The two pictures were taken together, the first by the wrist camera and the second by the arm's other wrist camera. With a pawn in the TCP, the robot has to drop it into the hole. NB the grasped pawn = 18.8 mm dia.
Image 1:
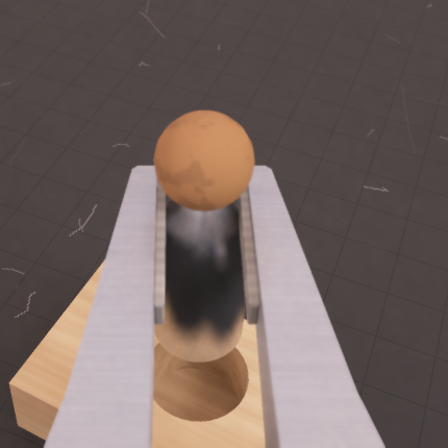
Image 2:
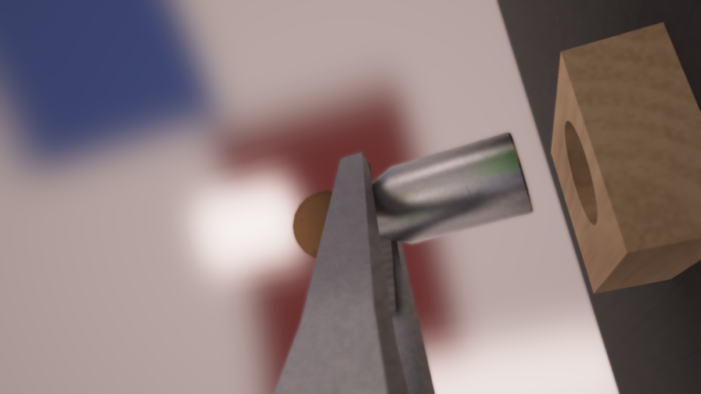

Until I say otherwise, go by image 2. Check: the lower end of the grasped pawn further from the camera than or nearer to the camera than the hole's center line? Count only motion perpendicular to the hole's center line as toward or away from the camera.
Further
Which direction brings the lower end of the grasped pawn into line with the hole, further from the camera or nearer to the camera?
Nearer
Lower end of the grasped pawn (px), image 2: (521, 172)
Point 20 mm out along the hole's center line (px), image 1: (203, 318)
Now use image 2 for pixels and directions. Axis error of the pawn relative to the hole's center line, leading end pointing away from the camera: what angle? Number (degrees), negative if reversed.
-2
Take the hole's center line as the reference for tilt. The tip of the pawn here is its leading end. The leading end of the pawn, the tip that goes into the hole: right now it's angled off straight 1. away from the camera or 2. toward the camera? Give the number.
2
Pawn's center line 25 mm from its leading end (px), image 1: (201, 246)
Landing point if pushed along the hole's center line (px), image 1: (194, 354)
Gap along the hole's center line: 11.1 mm
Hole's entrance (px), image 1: (196, 373)
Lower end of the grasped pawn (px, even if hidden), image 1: (198, 325)
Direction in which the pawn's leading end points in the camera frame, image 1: [0.00, 0.72, 0.69]
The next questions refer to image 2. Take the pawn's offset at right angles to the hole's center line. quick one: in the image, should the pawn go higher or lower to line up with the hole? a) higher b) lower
b
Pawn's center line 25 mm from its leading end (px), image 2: (413, 201)
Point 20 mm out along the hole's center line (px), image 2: (485, 195)
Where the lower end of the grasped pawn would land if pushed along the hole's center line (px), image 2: (573, 159)
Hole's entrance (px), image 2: (580, 173)
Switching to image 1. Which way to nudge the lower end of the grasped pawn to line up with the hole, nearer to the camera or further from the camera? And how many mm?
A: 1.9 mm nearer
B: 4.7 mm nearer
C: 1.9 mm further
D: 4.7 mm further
B
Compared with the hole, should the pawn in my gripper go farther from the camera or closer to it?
It should go closer to the camera.
